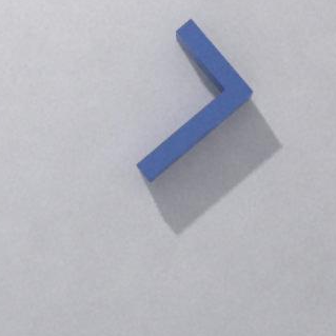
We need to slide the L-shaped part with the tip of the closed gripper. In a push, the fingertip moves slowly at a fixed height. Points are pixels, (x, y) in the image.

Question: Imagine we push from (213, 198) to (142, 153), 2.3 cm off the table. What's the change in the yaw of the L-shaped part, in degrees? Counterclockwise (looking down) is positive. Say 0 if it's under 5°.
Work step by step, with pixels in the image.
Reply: In the image, it goes mostly left.
The center of mass is at (199, 104).
The push's line passes below the center of mass.
Pushing left, below the center of mass, turns it clockwise.
Answer: -19
